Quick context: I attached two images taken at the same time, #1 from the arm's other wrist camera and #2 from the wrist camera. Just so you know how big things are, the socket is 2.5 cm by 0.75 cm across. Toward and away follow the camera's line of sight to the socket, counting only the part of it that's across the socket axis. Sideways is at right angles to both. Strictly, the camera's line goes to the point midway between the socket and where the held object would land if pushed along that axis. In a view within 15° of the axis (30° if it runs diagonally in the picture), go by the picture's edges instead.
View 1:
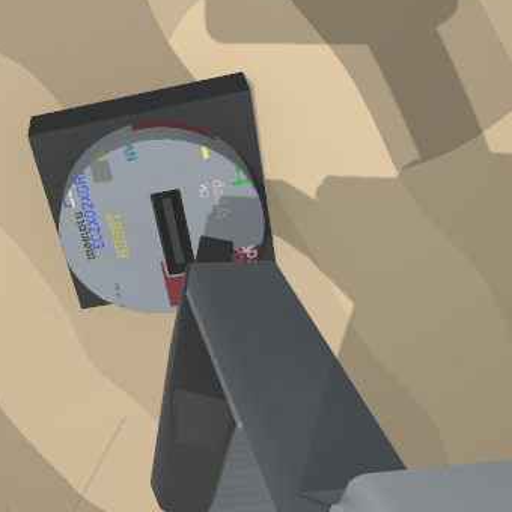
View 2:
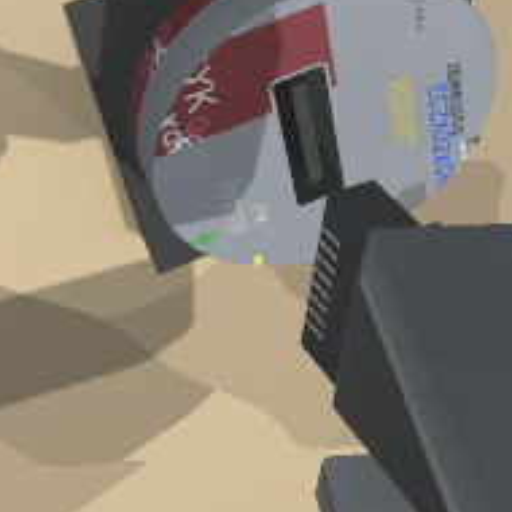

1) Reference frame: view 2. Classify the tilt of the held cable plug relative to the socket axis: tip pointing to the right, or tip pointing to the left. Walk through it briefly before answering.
Tip at (335, 263)
10 mm back along its center line: (384, 317)
If it were straight, that would be at (371, 325)
The difference has a component of 15.5 px to the right
At about 8.59 px/mm, that's 15.5 / 8.59 = 1.8 mm
Its rear end leans asin(1.8 / 10) = 10° that way, so its tip points to the left
Answer: Left
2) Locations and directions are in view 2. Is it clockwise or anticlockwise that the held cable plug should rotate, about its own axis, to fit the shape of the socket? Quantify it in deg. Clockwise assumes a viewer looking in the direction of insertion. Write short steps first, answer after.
Across its tip, its midline runs from (311, 271) to (358, 255)
Matched to the socket, that would run from (311, 278) to (358, 249)
So it's rolled about 19° clockwise
Answer: Anticlockwise, 19°
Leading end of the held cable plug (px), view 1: (207, 281)
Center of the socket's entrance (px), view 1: (173, 233)
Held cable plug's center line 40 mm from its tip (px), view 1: (193, 435)
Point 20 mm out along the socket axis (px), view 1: (180, 282)
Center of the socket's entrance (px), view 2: (310, 139)
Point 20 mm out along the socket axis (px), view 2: (375, 242)
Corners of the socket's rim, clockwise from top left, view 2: (271, 84), (323, 63), (345, 187), (297, 207)
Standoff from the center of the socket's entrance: 20.9 mm
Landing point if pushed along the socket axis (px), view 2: (270, 153)
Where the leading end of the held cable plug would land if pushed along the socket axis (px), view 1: (197, 230)
